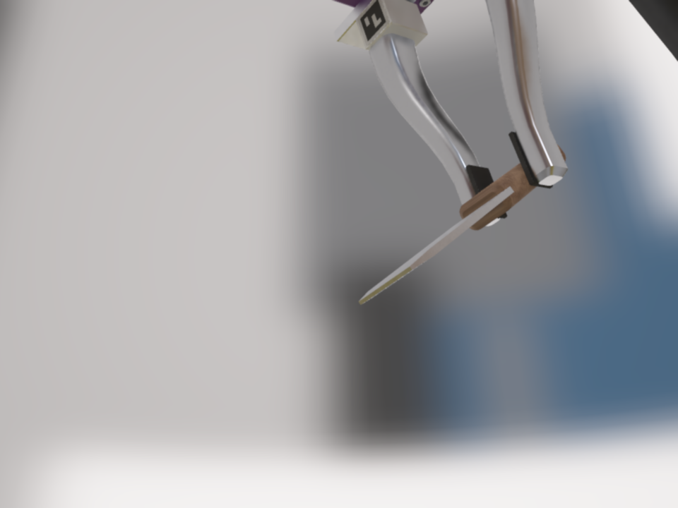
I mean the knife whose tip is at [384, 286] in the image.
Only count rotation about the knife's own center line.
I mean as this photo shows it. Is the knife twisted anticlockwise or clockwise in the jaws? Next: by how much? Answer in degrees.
0 degrees
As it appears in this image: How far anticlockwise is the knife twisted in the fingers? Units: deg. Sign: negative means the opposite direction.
0
